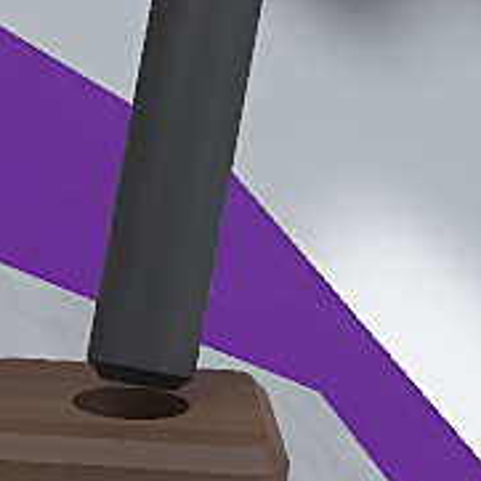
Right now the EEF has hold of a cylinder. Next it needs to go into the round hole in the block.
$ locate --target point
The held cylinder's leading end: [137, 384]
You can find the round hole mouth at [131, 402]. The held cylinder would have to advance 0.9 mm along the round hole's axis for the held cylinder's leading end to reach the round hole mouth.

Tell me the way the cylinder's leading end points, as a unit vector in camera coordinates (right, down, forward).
[-0.18, 0.98, -0.02]
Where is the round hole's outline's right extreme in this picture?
[190, 405]
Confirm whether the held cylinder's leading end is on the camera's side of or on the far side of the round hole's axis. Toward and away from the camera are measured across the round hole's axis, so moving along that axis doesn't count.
far side
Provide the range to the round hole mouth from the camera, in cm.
7.8 cm
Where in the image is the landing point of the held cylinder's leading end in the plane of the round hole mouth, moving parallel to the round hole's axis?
[136, 396]
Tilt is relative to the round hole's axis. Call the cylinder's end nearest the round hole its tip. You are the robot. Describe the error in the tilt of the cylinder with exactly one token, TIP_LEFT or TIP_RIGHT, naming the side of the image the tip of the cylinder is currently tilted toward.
TIP_LEFT
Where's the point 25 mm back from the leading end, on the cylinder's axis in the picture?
[199, 40]
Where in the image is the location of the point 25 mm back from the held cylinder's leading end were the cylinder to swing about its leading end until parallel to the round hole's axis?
[155, 20]
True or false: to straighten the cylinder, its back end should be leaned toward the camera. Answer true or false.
true
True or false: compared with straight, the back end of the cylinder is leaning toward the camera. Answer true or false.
false
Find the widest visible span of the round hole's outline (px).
118 px
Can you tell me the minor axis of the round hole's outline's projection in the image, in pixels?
32 px
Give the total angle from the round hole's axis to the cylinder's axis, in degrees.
15°
